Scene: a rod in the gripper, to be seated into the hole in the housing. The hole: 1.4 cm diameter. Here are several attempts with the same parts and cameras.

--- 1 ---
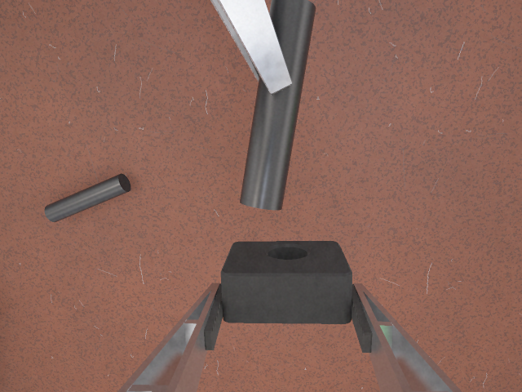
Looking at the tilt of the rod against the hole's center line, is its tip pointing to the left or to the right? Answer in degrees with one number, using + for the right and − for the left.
-11
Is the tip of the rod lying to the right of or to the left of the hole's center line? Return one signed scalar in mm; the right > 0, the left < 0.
-8.5
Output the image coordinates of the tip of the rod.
(260, 205)
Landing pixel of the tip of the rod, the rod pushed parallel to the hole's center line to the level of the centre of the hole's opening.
(262, 264)
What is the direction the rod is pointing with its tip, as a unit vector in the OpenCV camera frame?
[-0.16, 0.98, 0.10]

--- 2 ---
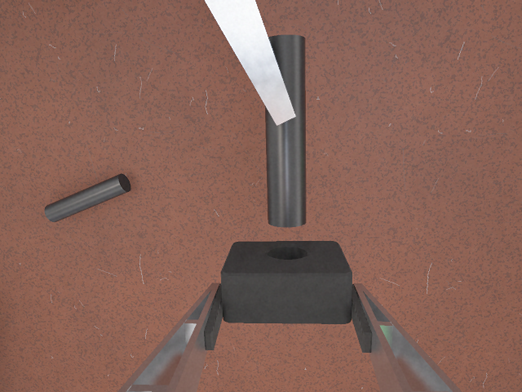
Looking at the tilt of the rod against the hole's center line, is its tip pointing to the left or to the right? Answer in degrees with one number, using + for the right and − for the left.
0
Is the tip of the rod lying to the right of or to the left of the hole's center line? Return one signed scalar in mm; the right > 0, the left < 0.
-0.1
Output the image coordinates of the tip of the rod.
(286, 221)
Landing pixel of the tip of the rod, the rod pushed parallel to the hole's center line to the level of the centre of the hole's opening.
(287, 250)
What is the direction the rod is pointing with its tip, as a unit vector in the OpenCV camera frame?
[0.03, 0.98, 0.18]

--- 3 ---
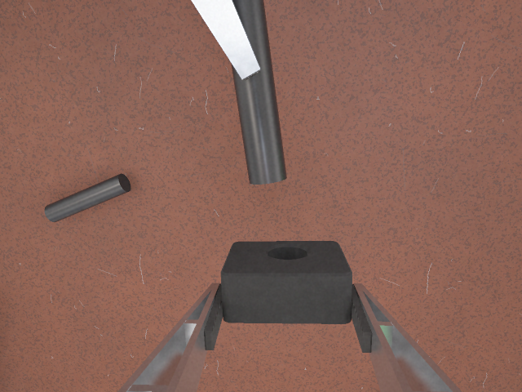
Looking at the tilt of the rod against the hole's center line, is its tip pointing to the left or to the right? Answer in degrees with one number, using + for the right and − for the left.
7
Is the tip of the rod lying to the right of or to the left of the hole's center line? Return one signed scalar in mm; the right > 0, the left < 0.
-6.4
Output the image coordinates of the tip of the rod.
(268, 180)
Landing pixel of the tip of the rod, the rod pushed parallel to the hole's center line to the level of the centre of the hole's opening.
(269, 247)
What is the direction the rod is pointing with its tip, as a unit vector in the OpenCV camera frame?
[0.14, 0.97, 0.20]

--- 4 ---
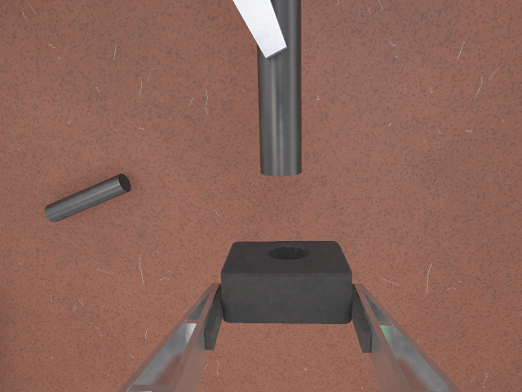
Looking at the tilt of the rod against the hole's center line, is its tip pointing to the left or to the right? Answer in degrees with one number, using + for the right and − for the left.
0
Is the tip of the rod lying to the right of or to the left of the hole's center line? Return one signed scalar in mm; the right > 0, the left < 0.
-1.8
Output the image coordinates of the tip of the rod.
(281, 172)
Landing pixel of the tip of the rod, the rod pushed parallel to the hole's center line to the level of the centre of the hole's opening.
(282, 256)
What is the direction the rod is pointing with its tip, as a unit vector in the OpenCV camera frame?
[0.03, 0.97, 0.23]

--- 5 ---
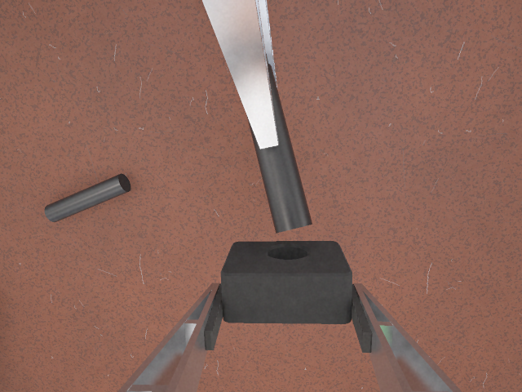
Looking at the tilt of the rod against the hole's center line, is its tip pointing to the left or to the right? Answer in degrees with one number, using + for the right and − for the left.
13
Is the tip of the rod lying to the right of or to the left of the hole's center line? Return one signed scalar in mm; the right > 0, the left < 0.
2.3
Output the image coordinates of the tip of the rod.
(294, 228)
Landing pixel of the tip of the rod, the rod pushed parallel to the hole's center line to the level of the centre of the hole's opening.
(294, 249)
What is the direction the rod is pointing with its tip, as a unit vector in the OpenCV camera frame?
[0.24, 0.96, -0.12]

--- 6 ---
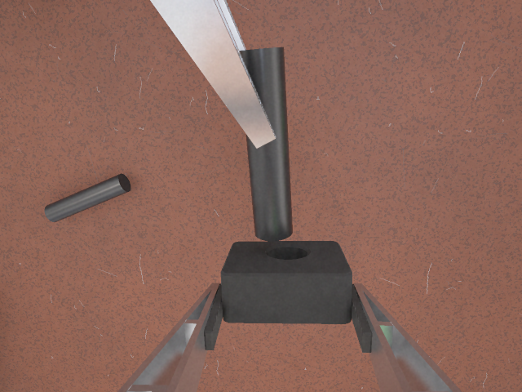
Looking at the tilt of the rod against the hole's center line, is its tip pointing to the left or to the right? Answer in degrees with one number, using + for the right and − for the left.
2
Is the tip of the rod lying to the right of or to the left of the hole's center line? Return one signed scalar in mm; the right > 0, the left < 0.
-4.7
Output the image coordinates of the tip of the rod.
(273, 232)
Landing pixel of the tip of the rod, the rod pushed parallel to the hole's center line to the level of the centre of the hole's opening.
(274, 251)
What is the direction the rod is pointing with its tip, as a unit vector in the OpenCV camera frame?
[0.08, 0.94, 0.35]

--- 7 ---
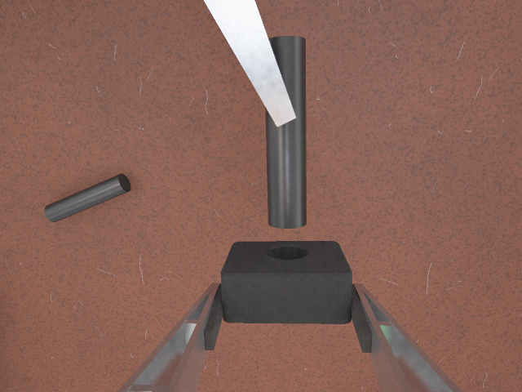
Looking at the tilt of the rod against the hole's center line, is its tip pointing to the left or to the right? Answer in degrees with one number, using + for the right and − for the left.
0
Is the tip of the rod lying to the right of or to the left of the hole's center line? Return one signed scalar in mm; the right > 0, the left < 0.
0.0
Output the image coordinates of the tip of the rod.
(287, 223)
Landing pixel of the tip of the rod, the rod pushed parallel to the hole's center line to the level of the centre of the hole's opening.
(287, 251)
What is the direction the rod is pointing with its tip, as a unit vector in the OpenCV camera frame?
[0.03, 0.98, 0.18]

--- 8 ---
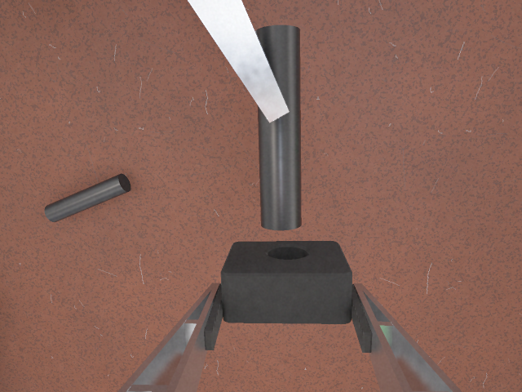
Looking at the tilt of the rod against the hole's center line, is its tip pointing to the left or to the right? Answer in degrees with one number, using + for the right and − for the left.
0
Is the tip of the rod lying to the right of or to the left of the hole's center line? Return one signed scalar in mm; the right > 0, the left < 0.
-2.1
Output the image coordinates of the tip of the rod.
(281, 224)
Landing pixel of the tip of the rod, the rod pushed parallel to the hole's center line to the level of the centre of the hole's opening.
(281, 258)
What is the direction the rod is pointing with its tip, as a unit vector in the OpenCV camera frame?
[0.03, 0.98, 0.18]
